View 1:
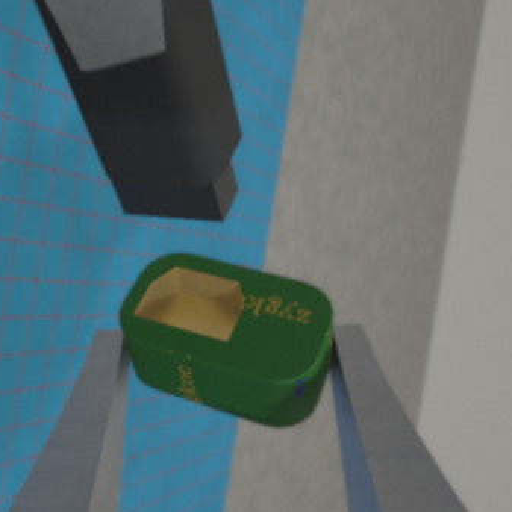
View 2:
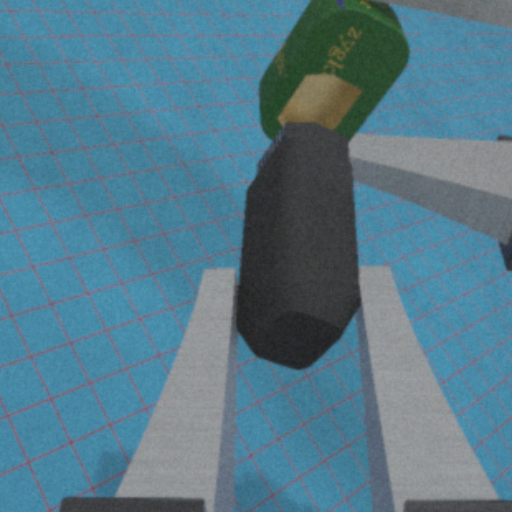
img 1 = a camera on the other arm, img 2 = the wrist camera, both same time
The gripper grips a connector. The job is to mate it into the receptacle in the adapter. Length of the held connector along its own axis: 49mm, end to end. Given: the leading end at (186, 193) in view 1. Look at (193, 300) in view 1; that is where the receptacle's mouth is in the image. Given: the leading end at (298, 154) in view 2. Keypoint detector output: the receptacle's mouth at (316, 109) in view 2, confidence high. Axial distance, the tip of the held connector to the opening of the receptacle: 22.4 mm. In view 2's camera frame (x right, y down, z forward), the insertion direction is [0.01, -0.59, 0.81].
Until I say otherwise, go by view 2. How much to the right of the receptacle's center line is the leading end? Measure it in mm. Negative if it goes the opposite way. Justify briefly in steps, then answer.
Leading end at (298, 154), receptacle at (316, 109)
Gap along the axis ≈ 22.4 mm
Pushed straight in, it lands at (292, 103)
Its miss has a component of 22.9 px left
Scale that way ≈ 4.16 px/mm
Offset = 22.9 / 4.16 = 5.5 mm
=> -5.5
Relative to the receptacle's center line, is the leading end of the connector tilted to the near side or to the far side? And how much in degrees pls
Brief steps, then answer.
If it were straight, the connector would be seen about 33° from end-on
It's seen about 40° from end-on
Its tail end leans 40 - 33 = 7° to the far side, so its leading end points to the near side
=> 7° to the near side
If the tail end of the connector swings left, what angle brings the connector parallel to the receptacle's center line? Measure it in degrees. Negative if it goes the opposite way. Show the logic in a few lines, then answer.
Leading end at (298, 154)
30 mm back along its center line: (297, 256)
If it were straight, that would be at (309, 242)
The difference has a component of 14.7 px left
At about 5.35 px/mm, that's 14.7 / 5.35 = 2.7 mm
Its tail end leans asin(2.7 / 30) = 5° that way, so its leading end points right
=> -5
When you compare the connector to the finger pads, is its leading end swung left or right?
right
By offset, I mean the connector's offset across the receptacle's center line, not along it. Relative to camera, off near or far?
Near
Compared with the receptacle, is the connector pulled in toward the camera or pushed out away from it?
Pulled in
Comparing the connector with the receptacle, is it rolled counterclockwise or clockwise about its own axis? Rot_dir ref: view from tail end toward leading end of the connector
counterclockwise
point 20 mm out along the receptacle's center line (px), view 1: (181, 227)
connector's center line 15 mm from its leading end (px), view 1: (164, 123)
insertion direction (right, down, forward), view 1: [0.11, 0.69, 0.71]
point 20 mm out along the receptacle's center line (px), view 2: (324, 154)
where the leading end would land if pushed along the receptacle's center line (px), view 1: (199, 276)
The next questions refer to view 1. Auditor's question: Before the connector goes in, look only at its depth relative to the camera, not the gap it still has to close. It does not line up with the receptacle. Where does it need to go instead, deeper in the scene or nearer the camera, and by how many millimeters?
Nearer the camera, 5.9 mm
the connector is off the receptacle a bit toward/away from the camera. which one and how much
away, 5.9 mm
